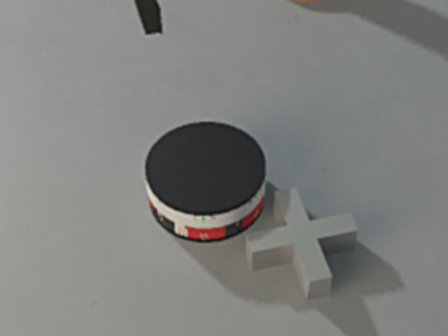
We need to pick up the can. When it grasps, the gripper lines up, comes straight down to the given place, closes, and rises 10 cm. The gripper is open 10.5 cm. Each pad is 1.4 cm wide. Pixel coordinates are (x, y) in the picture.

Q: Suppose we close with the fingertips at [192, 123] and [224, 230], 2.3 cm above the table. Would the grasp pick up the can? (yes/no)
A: yes
